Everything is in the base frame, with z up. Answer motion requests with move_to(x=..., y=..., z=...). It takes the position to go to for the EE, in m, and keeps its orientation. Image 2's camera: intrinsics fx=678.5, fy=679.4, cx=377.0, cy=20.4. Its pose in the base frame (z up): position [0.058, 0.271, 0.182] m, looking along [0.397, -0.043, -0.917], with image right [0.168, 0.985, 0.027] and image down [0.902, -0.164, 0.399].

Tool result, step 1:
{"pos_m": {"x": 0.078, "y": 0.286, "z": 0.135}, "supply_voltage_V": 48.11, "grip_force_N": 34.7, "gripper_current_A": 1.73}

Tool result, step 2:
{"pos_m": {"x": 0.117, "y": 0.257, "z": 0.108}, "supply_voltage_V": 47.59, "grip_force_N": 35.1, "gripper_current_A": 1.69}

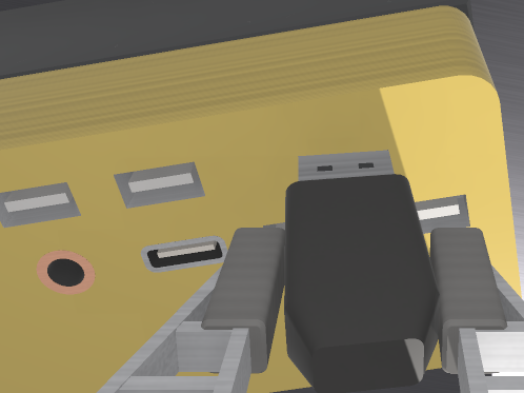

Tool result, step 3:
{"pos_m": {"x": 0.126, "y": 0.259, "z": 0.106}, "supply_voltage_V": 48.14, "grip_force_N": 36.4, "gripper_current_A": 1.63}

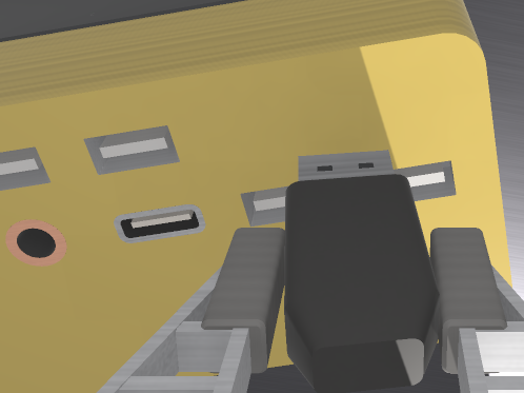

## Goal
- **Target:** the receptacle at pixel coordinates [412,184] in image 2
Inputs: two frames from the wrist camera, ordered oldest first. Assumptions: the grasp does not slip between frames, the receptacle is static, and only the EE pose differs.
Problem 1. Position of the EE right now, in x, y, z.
{"x": 0.126, "y": 0.259, "z": 0.106}
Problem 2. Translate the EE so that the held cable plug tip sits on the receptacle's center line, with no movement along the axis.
move_to(x=0.137, y=0.269, z=0.106)
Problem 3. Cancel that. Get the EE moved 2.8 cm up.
move_to(x=0.126, y=0.259, z=0.134)
